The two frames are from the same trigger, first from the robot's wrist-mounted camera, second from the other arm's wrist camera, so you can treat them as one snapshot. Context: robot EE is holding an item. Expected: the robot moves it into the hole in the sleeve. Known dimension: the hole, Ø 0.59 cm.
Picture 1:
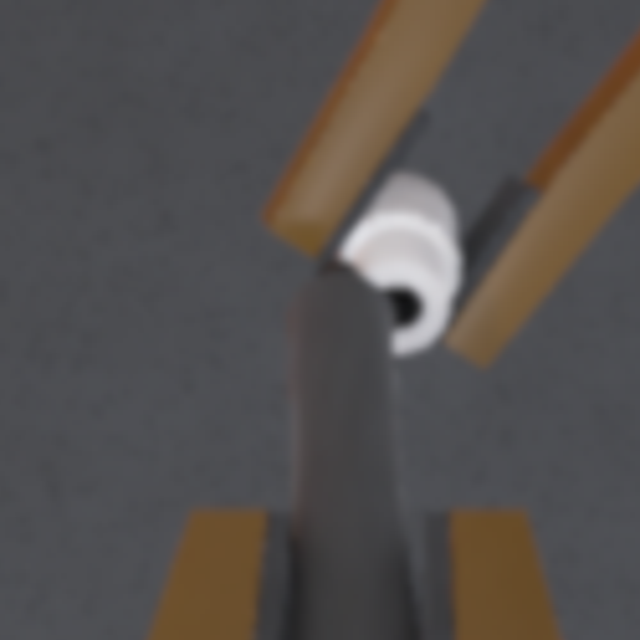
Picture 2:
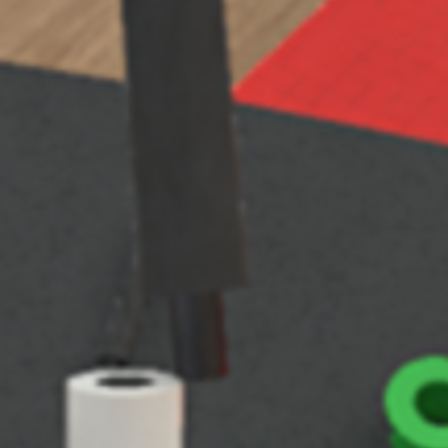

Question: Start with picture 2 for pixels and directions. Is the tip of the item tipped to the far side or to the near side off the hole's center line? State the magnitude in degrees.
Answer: 1° to the near side
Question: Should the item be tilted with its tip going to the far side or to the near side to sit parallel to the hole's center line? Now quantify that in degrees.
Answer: 1° to the far side
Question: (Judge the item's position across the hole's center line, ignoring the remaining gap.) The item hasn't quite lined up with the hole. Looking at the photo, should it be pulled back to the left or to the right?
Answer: It should be pulled back to the left.
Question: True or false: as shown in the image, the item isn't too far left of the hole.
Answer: True
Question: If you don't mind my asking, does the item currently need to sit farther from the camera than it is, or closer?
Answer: closer
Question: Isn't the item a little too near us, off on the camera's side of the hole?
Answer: No
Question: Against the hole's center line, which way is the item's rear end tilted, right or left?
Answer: Left
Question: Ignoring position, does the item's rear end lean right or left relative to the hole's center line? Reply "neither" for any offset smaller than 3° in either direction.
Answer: Left
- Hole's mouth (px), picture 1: (398, 307)
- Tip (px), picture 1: (338, 279)
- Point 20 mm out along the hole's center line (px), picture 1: (398, 390)
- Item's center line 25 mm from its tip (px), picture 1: (343, 396)
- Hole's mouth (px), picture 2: (125, 382)
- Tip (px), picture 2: (200, 376)
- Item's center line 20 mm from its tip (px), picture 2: (186, 176)
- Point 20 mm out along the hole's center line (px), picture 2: (124, 179)
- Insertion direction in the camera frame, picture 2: [0.00, 0.96, 0.29]
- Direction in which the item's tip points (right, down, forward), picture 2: [0.08, 0.96, 0.26]
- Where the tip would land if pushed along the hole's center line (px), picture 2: (200, 380)
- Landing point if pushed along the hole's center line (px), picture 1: (338, 277)
